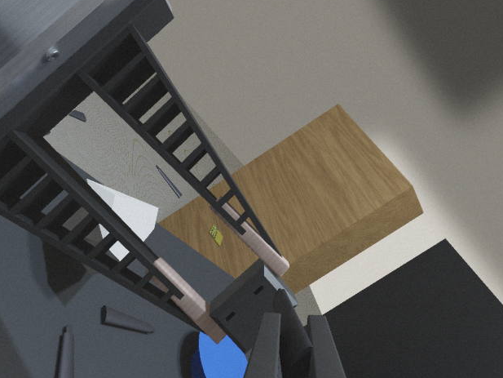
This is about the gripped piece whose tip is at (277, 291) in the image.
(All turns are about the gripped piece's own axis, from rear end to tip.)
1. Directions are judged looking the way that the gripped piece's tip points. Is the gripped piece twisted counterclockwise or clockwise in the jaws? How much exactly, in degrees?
30° clockwise
